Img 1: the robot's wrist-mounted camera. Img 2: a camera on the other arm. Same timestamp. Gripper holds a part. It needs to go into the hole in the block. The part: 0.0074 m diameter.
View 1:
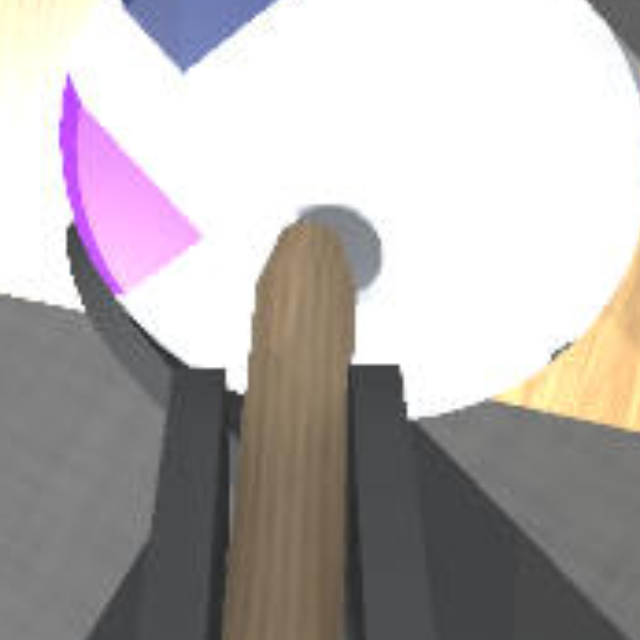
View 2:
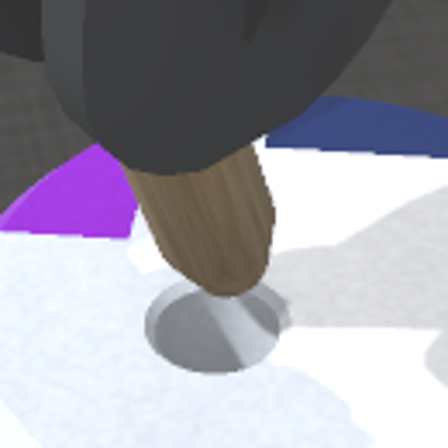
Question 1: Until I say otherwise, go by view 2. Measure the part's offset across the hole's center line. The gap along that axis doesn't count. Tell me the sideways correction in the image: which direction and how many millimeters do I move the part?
Left, 0.8 mm
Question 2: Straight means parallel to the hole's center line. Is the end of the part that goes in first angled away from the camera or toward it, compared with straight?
away
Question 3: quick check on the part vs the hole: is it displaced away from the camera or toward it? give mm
away from the camera, 2.7 mm
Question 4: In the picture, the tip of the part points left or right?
right
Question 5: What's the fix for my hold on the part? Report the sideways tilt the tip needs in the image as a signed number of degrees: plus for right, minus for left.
-12.9°
